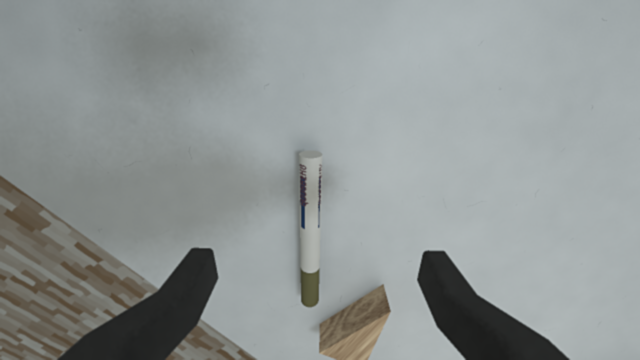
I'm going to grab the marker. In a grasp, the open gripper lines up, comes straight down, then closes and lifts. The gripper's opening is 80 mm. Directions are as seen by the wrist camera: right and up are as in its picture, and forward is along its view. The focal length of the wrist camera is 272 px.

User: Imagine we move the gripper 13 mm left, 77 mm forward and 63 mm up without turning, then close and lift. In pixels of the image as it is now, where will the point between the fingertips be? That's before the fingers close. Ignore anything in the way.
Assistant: [299, 137]

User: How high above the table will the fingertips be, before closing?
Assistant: 6 mm

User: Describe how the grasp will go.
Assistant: The fingers miss it, and close on air.

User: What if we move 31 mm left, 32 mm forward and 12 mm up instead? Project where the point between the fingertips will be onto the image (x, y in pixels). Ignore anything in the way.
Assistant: [258, 222]

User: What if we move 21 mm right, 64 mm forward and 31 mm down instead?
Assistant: [352, 282]
